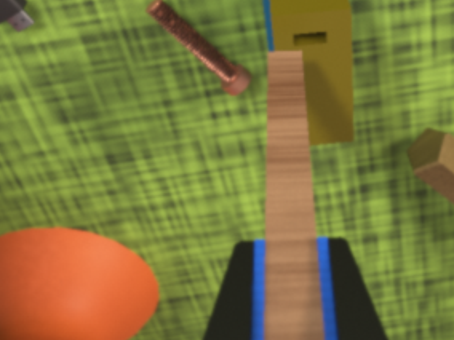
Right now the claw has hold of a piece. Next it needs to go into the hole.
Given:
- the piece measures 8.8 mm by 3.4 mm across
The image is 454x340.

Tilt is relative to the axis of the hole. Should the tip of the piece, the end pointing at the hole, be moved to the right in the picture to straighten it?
No
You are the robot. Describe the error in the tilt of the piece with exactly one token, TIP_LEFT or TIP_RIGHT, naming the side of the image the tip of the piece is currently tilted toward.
TIP_RIGHT
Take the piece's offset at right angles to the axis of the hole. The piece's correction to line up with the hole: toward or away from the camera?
Away
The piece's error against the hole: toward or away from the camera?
Toward
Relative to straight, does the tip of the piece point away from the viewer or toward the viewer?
away
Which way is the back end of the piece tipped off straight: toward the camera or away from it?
The back end is tipped toward the camera.
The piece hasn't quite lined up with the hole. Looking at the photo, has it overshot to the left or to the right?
It has overshot to the left.
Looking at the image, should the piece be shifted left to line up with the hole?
No
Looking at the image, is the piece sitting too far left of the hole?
Yes
